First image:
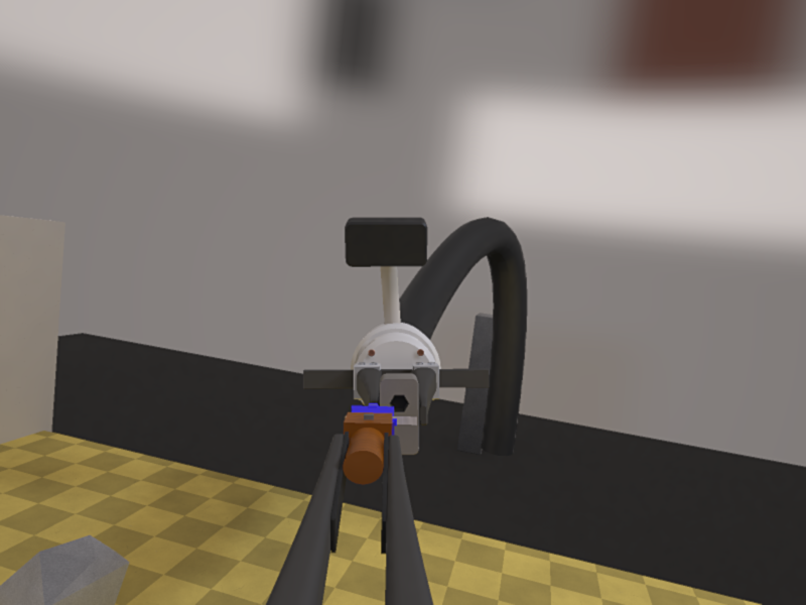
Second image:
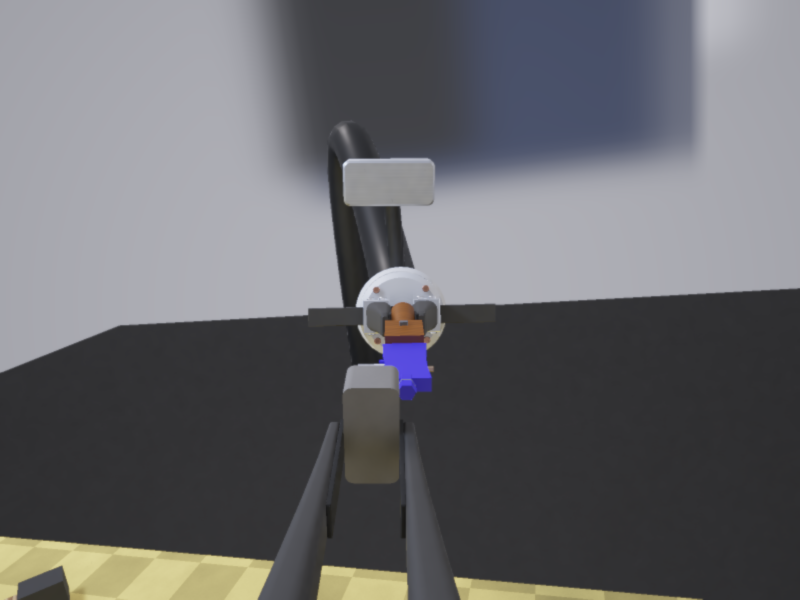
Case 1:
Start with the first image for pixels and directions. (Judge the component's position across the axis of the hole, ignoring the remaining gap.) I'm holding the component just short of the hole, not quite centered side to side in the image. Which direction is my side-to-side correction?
Rightward.
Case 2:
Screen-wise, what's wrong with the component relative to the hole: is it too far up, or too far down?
It's too far down on the screen.
